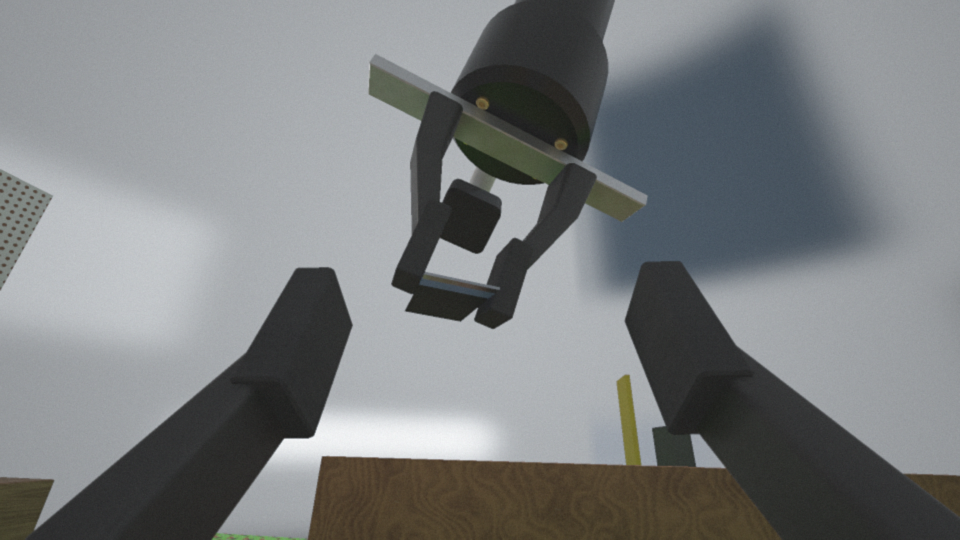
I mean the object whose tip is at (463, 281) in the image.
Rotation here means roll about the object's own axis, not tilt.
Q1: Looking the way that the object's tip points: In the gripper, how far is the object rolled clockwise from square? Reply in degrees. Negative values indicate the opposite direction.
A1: +13

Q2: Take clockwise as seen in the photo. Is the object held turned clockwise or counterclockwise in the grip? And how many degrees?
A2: Counterclockwise, 13°

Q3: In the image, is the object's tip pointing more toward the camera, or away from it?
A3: Toward

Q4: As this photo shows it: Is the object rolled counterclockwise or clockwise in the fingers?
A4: Counterclockwise
